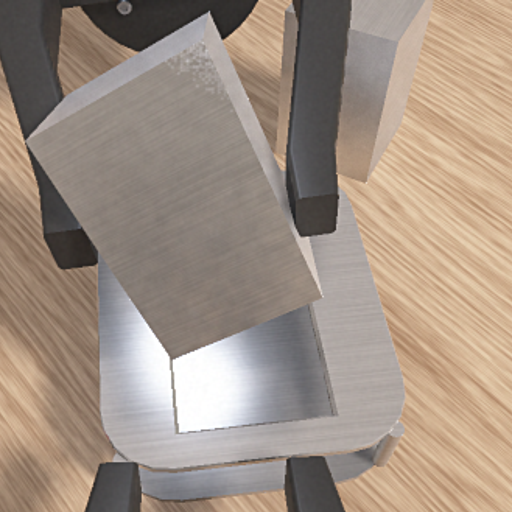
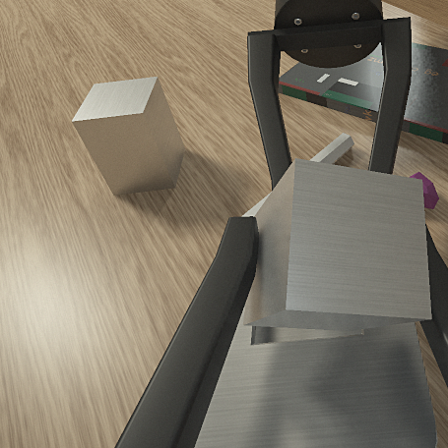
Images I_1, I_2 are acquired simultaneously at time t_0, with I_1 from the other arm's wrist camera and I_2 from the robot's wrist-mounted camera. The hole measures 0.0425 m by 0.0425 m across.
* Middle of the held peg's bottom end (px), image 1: [243, 290]
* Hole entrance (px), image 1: [246, 355]
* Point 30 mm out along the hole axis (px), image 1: [247, 292]
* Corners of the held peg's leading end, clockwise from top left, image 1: [182, 284], [306, 227], [323, 297], [171, 360]
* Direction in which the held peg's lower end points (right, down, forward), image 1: [0.46, 0.73, 0.52]
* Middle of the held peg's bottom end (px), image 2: [300, 272]
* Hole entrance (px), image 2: [306, 290]
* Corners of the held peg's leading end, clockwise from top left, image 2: [254, 216], [349, 228], [348, 331], [243, 325]
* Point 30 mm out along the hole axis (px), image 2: [297, 246]
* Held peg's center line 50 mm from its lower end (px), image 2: [349, 244]
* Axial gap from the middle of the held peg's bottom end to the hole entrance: 22 mm
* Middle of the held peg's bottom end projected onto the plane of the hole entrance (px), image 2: [307, 304]
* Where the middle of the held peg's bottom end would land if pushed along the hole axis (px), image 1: [242, 336]

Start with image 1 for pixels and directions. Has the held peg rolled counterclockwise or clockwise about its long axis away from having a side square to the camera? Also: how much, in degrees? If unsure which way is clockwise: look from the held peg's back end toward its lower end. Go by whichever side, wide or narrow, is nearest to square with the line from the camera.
Clockwise, 13°

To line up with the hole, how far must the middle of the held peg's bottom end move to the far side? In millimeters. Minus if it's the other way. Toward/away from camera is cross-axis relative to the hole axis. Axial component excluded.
-7

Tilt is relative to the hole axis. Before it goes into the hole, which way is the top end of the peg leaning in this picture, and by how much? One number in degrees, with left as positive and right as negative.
26°

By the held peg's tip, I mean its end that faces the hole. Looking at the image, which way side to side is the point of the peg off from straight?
Right

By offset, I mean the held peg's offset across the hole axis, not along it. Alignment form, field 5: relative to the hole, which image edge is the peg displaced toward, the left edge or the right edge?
Left edge

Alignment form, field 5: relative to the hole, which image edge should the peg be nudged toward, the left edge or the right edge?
Right edge

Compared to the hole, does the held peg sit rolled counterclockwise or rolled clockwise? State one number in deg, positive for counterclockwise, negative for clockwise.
-1

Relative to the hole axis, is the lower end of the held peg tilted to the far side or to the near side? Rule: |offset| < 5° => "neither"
Near side

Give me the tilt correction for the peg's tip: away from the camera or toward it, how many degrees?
Away from the camera, 23°
